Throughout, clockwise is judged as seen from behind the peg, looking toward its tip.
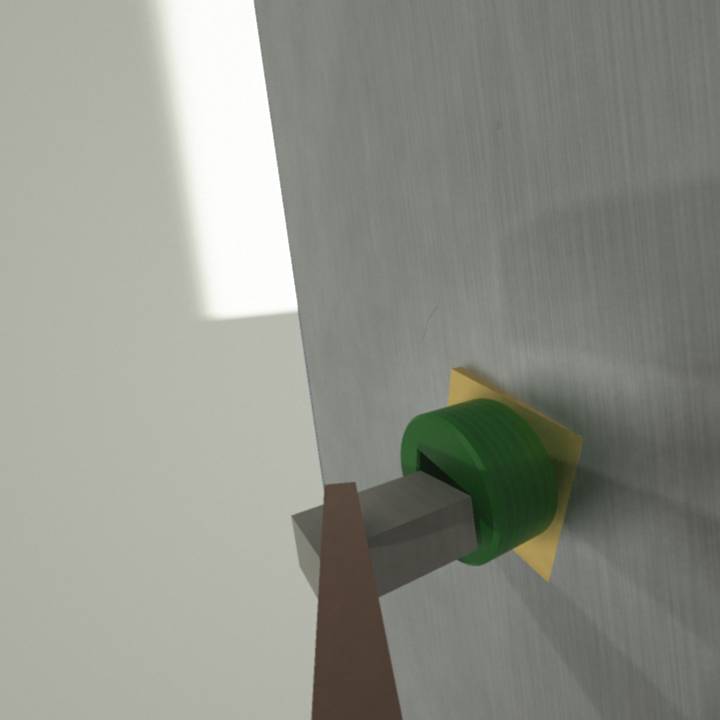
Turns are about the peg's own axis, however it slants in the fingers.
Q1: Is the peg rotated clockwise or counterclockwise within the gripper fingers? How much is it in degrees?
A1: 13° counterclockwise
